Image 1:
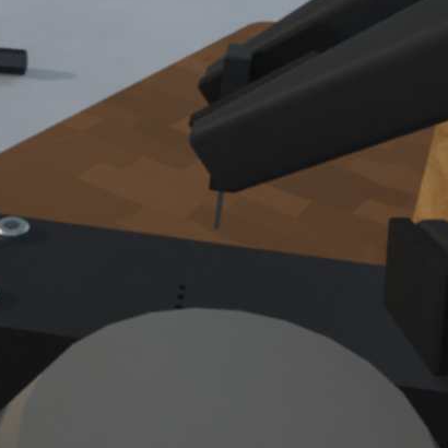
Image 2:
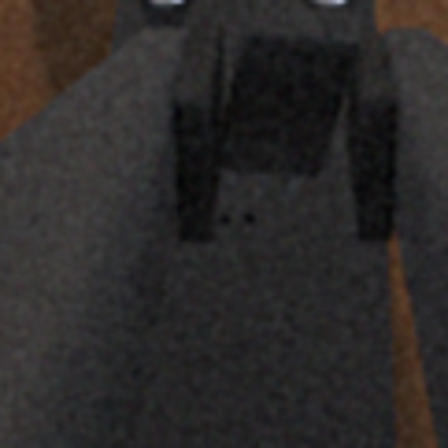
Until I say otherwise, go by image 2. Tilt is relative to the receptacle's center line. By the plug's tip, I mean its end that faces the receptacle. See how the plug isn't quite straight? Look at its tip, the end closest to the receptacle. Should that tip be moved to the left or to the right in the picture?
Right
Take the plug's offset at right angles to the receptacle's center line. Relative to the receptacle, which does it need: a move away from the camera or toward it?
away
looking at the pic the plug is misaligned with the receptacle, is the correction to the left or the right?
to the left
